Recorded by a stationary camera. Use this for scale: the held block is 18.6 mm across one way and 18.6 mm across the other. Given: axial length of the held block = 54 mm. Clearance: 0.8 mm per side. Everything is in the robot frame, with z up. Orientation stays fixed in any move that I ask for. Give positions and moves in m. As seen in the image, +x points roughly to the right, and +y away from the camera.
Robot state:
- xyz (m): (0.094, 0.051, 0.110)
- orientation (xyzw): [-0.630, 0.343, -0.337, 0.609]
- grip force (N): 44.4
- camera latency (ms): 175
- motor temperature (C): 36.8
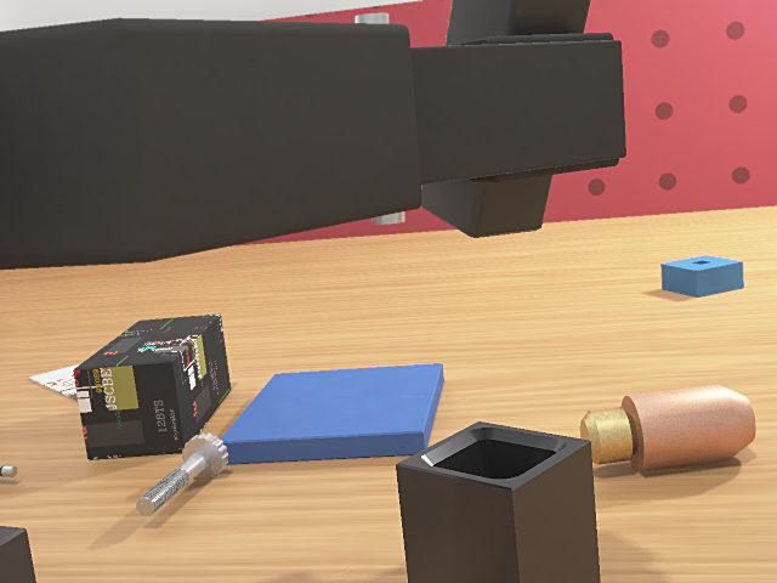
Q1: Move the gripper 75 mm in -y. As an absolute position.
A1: (0.094, -0.024, 0.110)

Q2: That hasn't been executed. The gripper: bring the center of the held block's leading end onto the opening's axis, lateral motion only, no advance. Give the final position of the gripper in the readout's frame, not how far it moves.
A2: (0.093, 0.049, 0.110)
